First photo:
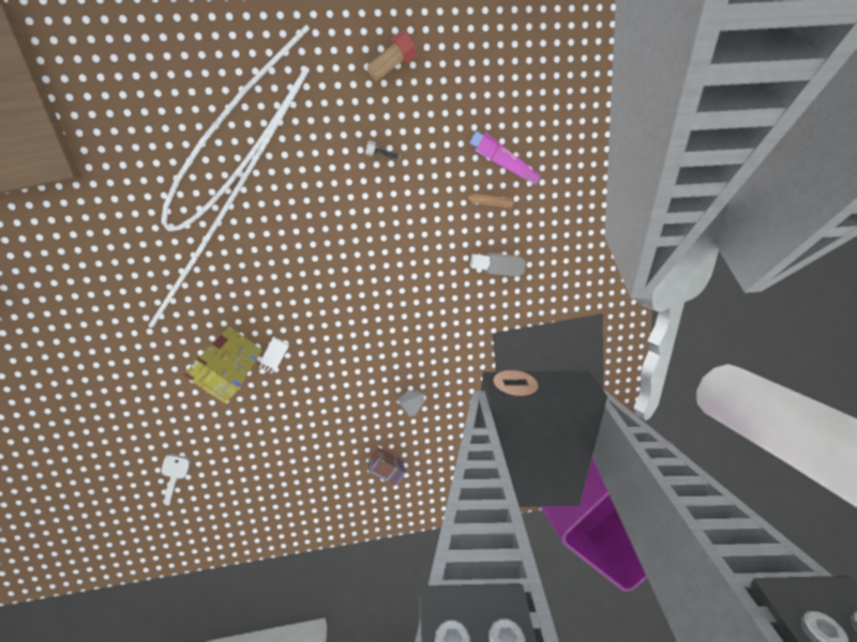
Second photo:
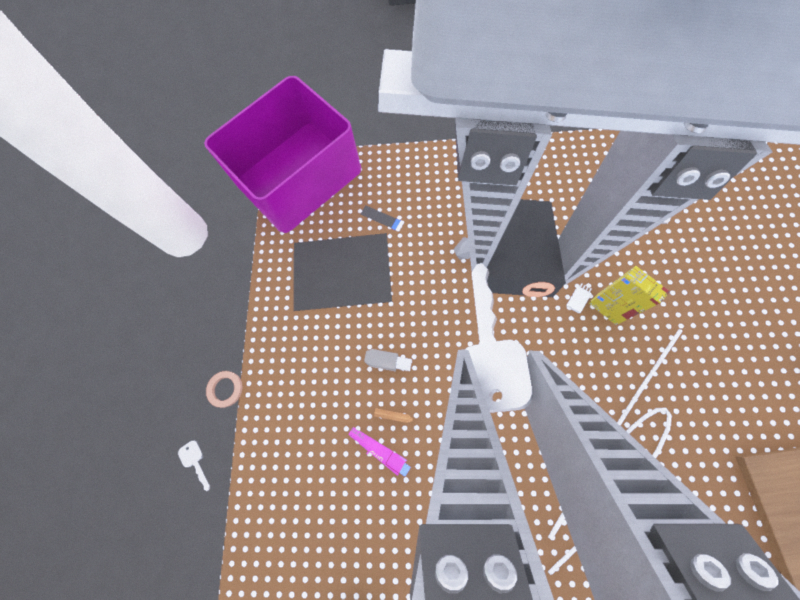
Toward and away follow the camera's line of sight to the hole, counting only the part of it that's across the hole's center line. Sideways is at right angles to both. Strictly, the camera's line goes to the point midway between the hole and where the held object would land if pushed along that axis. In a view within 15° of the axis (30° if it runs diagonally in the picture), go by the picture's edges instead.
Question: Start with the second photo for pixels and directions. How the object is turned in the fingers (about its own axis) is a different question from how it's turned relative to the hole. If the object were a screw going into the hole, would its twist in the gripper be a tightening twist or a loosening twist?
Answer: It would be a loosening twist of 29 degrees.
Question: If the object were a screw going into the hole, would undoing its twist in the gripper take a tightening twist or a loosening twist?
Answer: It would take a tightening twist of 29 degrees.
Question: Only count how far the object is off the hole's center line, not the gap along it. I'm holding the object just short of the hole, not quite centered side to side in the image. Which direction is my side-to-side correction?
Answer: Rightward.
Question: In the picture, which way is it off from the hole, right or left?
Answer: left
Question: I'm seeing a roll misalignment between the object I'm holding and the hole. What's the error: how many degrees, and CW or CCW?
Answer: 29° CCW
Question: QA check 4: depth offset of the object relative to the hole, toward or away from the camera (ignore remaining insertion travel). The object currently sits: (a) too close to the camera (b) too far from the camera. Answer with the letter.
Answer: a
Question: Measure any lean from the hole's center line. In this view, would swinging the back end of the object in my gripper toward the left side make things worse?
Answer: No
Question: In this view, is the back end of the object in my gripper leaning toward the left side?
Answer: No
